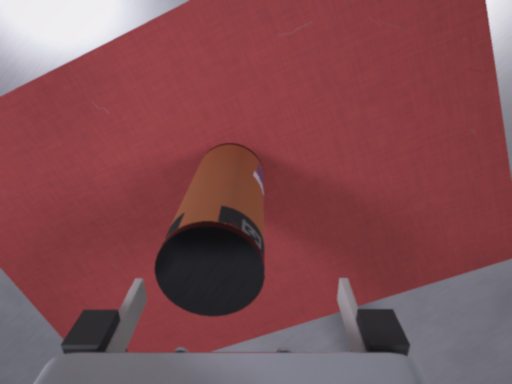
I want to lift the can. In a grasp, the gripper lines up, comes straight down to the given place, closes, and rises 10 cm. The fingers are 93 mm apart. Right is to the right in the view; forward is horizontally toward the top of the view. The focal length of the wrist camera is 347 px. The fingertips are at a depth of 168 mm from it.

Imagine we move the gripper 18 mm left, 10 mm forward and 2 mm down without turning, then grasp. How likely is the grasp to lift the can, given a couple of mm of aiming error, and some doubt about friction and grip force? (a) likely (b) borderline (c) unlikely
b
